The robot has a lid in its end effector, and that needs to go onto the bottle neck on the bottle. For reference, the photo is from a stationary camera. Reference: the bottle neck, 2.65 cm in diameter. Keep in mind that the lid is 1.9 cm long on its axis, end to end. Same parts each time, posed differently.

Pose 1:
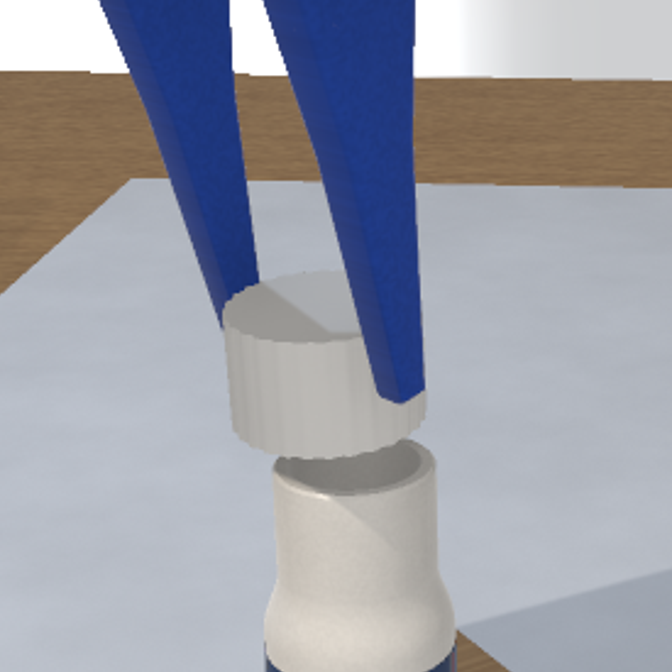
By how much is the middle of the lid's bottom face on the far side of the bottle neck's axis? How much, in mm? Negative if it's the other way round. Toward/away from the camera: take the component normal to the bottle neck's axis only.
4.9
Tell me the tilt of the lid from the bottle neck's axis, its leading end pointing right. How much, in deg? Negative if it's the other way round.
1
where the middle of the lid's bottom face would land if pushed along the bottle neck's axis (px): (331, 451)
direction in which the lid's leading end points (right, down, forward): [0.02, 0.94, 0.35]

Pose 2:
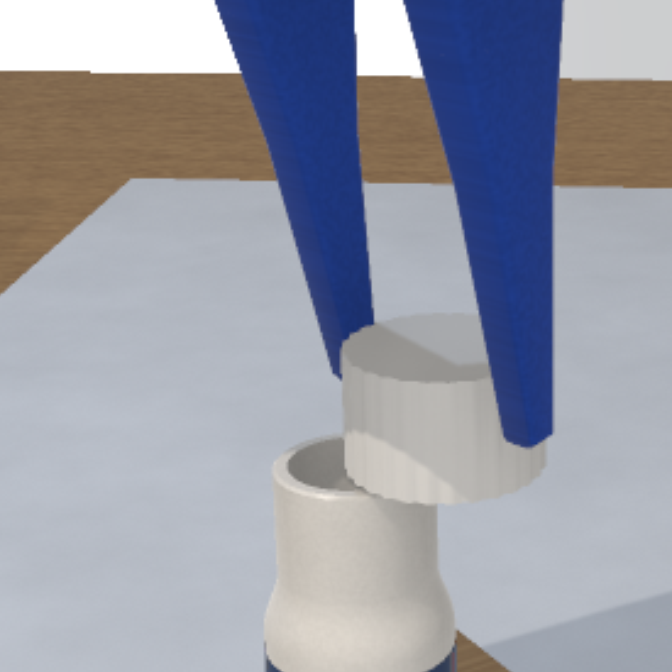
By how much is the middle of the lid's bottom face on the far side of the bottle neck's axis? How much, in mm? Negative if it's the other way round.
-8.9
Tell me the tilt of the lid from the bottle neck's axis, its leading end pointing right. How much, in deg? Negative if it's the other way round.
0
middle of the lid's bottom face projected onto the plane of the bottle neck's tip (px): (446, 482)
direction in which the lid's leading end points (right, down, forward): [0.00, 0.95, 0.30]

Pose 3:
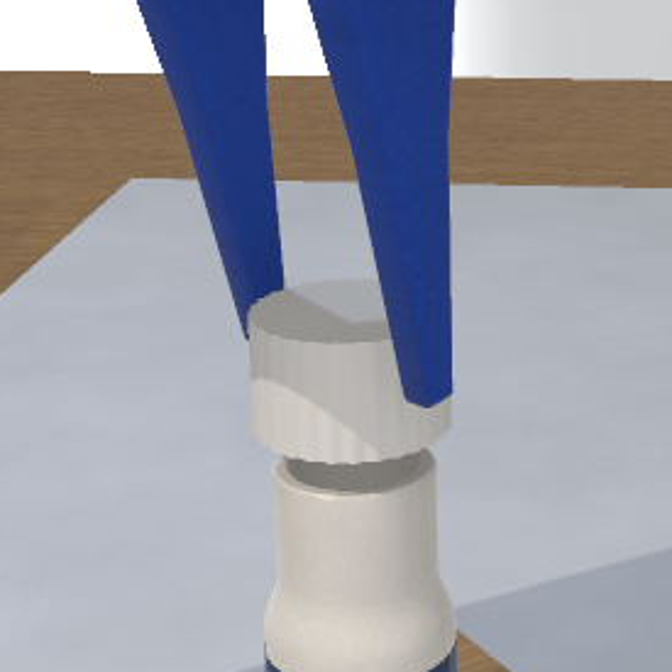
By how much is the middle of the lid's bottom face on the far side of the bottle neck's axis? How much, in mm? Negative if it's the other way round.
0.0
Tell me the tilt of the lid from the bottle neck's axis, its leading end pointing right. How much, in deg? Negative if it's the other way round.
0
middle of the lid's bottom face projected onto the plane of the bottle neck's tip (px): (354, 462)
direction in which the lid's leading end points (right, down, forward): [0.00, 0.95, 0.30]

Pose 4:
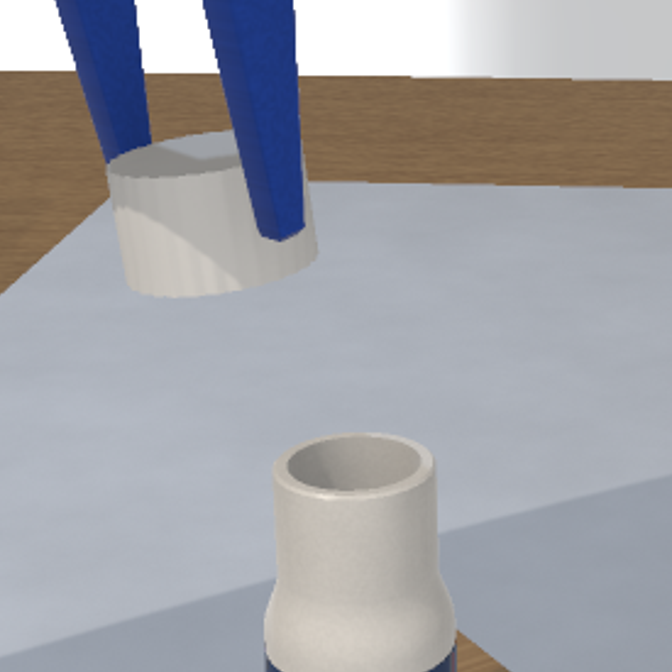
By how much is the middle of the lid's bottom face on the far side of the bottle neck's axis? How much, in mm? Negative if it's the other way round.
18.7
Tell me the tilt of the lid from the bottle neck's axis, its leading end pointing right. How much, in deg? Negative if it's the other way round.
6
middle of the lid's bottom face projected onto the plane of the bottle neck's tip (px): (232, 425)
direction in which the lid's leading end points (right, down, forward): [0.11, 0.95, 0.29]

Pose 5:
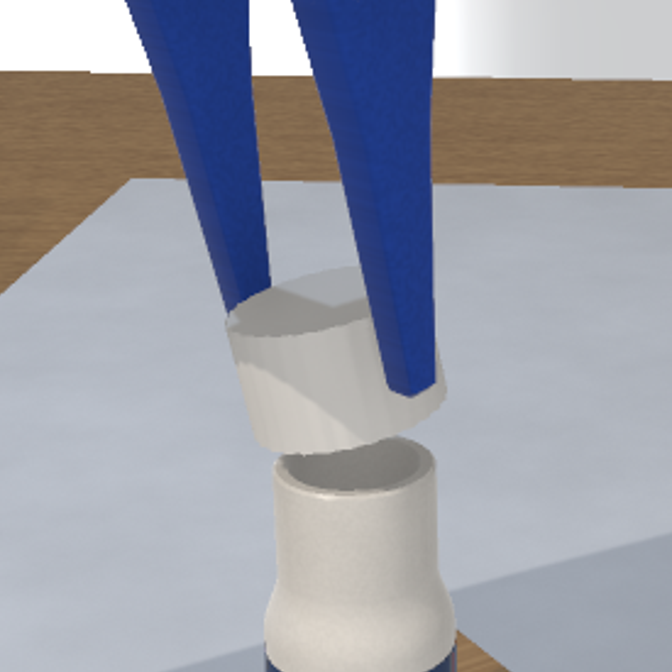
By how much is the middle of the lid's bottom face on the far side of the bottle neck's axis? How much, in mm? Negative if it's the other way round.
-0.2
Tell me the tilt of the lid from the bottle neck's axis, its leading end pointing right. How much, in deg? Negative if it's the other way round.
11
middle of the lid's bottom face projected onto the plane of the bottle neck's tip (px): (352, 463)
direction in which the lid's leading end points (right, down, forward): [0.19, 0.94, 0.30]

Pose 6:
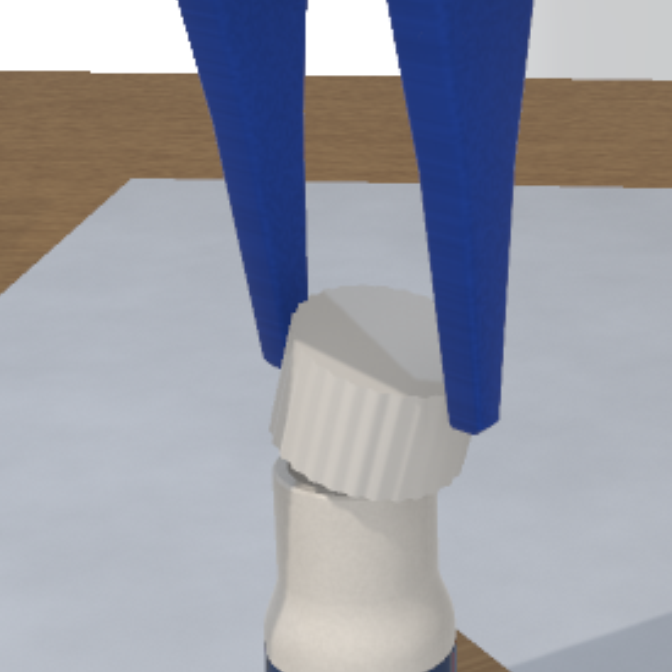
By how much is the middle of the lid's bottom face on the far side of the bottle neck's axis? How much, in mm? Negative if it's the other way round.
-2.7
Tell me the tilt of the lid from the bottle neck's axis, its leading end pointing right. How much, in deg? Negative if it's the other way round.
-13
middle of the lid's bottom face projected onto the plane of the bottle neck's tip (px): (368, 468)
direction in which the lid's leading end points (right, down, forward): [-0.24, 0.85, 0.46]
